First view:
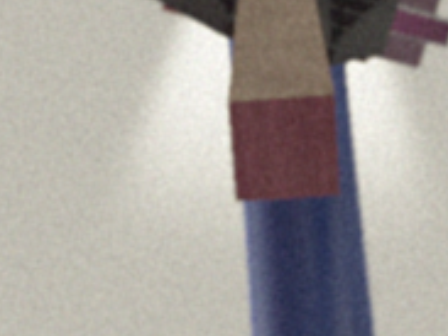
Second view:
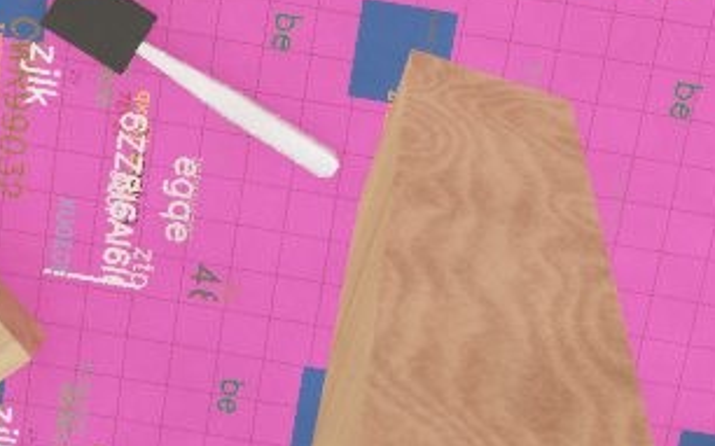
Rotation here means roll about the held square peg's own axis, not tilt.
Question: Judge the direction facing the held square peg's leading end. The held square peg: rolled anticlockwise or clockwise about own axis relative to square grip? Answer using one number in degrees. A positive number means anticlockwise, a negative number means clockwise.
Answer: 18.9
